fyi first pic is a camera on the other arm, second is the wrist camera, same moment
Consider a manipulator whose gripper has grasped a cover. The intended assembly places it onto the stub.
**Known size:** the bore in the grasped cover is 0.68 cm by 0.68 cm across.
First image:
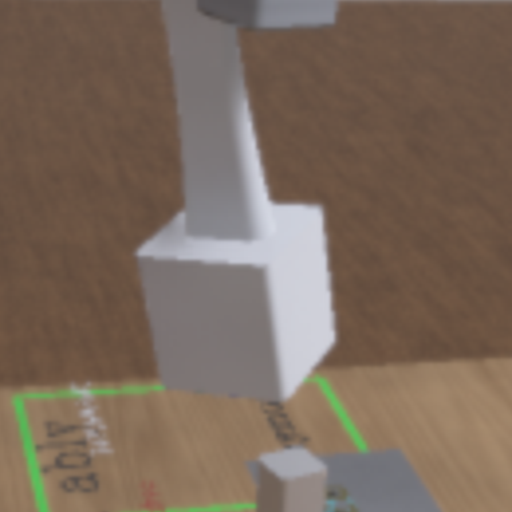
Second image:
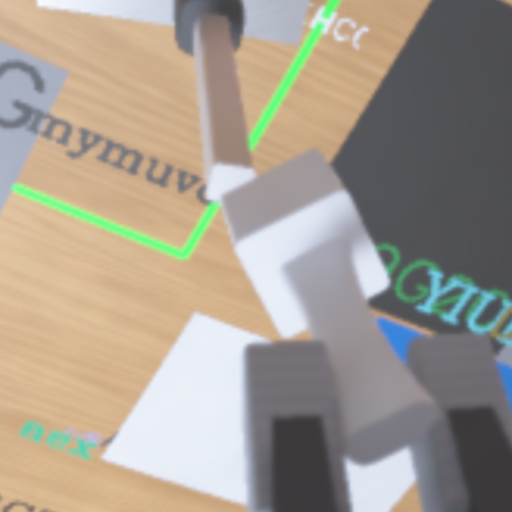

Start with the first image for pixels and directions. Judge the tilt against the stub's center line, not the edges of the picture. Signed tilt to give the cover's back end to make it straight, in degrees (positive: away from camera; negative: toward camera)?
+2°
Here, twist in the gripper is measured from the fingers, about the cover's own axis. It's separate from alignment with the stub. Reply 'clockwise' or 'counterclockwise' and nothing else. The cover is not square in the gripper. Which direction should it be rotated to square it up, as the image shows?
clockwise
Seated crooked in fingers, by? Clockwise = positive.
-25°
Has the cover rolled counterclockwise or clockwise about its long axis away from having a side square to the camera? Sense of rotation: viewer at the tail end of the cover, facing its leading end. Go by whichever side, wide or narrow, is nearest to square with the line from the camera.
Clockwise
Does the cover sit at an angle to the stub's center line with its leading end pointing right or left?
Right
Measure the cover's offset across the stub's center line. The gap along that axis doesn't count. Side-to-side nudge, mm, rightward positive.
5.4 mm
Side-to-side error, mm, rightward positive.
-5.4 mm
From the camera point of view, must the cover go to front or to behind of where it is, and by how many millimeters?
To front, 5.6 mm
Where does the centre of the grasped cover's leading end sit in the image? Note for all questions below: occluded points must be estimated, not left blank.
(249, 364)
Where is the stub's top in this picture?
(292, 462)
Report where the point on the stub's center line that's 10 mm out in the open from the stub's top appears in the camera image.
(296, 384)
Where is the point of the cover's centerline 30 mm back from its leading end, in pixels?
(211, 101)
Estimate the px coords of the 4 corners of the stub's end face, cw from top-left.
(255, 456), (301, 445), (329, 468), (282, 480)
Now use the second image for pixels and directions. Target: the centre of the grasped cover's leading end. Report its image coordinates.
(290, 215)
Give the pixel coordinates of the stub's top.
(230, 184)
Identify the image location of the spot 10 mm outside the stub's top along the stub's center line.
(235, 220)
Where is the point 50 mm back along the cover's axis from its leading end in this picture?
(383, 413)
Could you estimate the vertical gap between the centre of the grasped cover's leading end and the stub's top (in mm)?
9.5 mm
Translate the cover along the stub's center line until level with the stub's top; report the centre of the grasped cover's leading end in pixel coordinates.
(283, 182)
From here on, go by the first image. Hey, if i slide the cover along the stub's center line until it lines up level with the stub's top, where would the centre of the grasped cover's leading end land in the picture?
(247, 437)
